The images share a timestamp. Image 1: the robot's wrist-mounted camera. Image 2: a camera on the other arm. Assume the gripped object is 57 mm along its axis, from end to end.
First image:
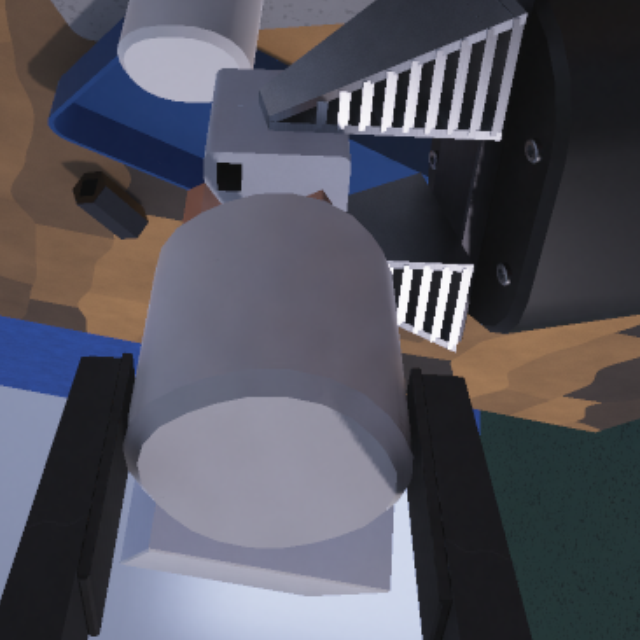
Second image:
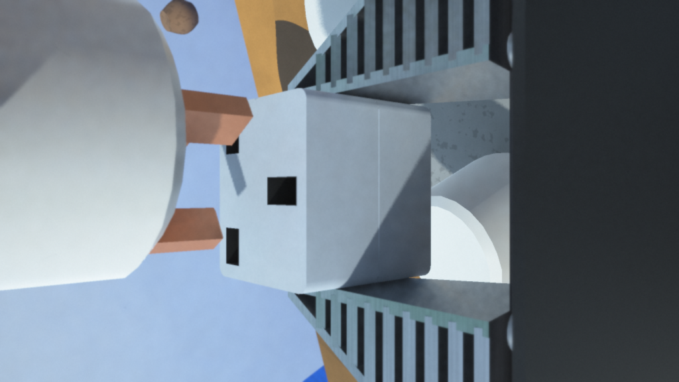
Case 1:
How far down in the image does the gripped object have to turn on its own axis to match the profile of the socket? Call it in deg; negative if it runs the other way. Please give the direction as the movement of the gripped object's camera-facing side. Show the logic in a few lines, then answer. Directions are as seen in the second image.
Across its leading end, its midline runs from [203, 85] to [244, 217]
Matched to the socket, that would run from [222, 67] to [222, 227]
So it's rolled about 31° up in the image
Answer: +31
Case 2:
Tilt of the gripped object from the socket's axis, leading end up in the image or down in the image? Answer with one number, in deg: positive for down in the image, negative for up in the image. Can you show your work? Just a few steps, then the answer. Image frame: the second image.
Leading end at [222, 147]
30 mm back along its center line: [33, 136]
If it were straight, that would be at [33, 136]
The difference has a component of 0.0 px down in the image
At about 7.09 px/mm, that's 0.0 / 7.09 = 0.0 mm
Its rear end leans asin(0.0 / 30) = 0° that way
Answer: 0
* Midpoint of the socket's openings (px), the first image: [274, 220]
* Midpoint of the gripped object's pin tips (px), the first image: [275, 216]
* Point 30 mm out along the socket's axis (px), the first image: [270, 330]
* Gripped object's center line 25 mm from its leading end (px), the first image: [272, 310]
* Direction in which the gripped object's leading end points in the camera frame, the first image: [0.07, -0.57, 0.82]
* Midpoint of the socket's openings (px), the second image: [258, 191]
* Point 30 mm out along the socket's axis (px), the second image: [88, 191]
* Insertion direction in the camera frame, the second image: [0.76, 0.00, 0.65]
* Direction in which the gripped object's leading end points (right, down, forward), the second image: [0.76, 0.00, 0.65]
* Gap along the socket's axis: 7.5 mm
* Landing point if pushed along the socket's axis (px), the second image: [258, 149]
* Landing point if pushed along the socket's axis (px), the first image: [276, 192]
